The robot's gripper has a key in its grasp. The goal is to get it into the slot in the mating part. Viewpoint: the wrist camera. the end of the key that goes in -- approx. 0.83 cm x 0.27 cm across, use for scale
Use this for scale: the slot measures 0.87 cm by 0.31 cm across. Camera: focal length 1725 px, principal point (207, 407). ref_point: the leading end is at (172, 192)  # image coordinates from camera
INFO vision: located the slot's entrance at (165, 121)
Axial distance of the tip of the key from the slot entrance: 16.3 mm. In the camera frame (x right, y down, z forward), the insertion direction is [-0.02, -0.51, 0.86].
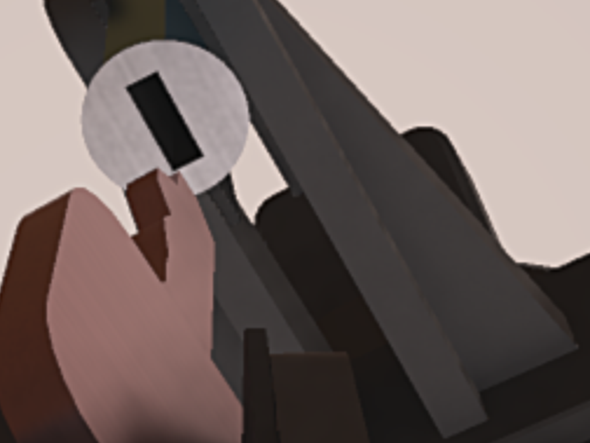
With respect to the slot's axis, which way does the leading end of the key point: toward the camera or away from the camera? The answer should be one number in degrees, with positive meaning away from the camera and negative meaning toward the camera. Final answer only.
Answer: 1

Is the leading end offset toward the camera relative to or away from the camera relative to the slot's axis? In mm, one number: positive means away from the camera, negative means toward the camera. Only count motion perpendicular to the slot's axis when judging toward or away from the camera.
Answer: -1

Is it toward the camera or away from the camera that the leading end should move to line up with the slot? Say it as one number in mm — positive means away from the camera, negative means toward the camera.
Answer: 1

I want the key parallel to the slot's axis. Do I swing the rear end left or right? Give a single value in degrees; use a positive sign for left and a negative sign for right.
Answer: -2

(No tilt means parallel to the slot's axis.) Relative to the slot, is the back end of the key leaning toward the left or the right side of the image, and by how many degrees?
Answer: Toward the left side, 2 degrees

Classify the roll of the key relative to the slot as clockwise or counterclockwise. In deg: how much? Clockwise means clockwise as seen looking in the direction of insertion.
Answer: Counterclockwise, 3°

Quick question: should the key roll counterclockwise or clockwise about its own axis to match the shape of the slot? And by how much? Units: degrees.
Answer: Clockwise, 3°
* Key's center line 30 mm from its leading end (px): (156, 381)
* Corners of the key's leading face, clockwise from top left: (149, 187), (179, 170), (195, 196), (165, 213)
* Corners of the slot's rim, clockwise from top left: (124, 86), (157, 70), (204, 156), (172, 172)
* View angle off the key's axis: 23°
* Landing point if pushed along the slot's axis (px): (172, 115)
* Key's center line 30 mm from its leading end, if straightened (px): (171, 386)
